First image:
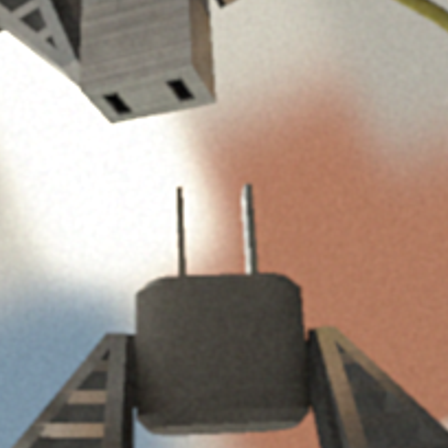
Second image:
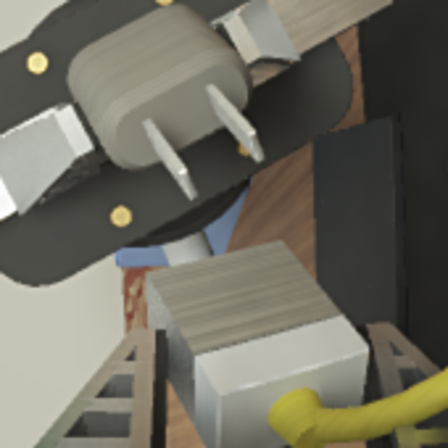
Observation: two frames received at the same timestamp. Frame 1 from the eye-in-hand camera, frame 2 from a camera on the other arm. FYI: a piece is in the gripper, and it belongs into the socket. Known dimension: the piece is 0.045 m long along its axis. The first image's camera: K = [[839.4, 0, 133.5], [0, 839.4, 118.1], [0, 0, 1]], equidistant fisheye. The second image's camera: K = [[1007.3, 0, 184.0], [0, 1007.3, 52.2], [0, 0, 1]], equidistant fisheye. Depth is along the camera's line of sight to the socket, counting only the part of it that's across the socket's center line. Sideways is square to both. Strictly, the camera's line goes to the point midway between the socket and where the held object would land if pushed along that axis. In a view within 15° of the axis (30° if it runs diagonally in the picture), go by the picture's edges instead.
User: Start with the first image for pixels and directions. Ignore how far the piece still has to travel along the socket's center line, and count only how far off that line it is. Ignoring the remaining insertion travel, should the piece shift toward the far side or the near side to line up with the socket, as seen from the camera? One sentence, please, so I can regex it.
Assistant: It should shift toward the near side.
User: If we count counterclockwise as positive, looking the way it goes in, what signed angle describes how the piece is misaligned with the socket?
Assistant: -21°
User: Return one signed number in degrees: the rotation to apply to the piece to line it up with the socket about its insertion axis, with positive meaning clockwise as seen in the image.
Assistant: -21
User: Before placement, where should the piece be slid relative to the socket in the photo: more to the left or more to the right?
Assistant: It should be slid more to the left.
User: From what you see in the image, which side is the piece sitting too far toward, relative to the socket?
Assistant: The right
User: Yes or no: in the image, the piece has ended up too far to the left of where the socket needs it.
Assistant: No
